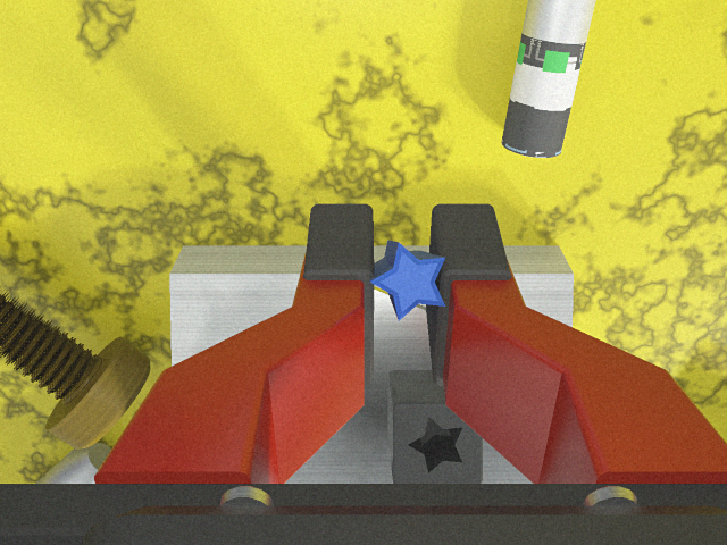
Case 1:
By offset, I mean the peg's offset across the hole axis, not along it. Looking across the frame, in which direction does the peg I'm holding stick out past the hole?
To the left.
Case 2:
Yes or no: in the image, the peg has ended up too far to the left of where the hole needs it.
Yes
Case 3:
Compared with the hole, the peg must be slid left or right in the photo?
Right
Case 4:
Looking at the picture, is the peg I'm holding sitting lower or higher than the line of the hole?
higher
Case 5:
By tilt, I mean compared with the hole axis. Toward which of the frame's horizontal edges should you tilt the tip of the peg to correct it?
Toward the top edge
